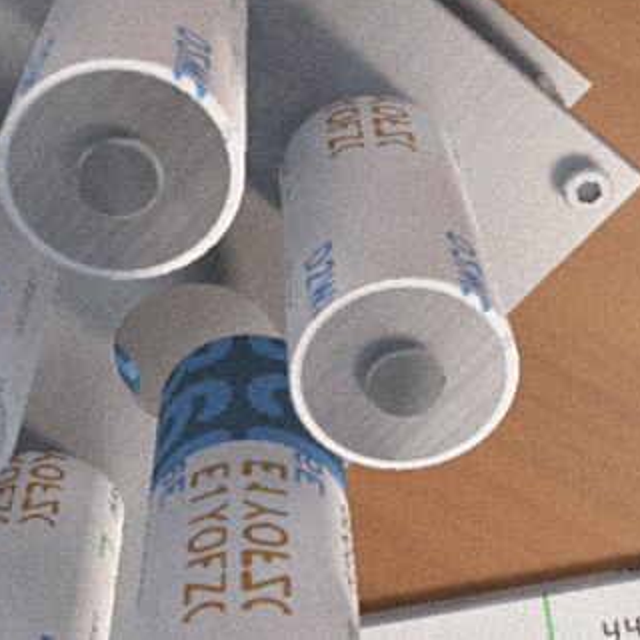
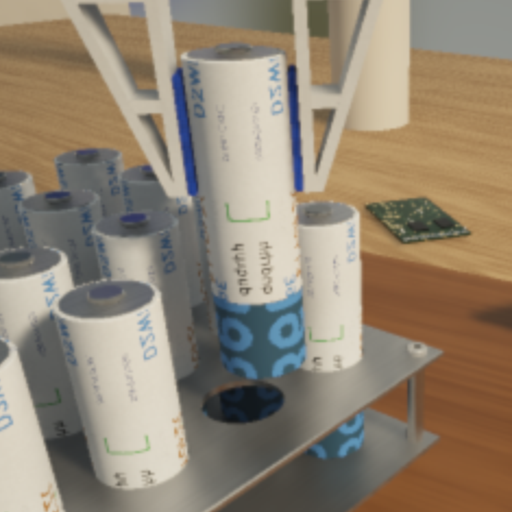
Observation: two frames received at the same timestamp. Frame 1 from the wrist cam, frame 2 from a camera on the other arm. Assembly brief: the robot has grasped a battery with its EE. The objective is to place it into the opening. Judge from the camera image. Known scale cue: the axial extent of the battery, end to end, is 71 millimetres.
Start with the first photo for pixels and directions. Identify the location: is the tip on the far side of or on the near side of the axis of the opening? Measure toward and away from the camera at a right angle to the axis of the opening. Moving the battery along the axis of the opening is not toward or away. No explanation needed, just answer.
Near side
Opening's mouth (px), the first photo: (197, 357)
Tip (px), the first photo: (249, 408)
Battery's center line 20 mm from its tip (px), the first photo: (248, 524)
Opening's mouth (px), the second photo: (243, 401)
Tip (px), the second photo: (264, 358)
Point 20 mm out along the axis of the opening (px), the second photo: (234, 331)
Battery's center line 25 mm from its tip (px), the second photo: (254, 264)
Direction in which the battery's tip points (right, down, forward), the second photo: [0.01, 0.83, 0.55]
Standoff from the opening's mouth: 11.7 mm
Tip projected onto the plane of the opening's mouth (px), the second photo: (268, 398)
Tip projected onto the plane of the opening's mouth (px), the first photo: (249, 351)
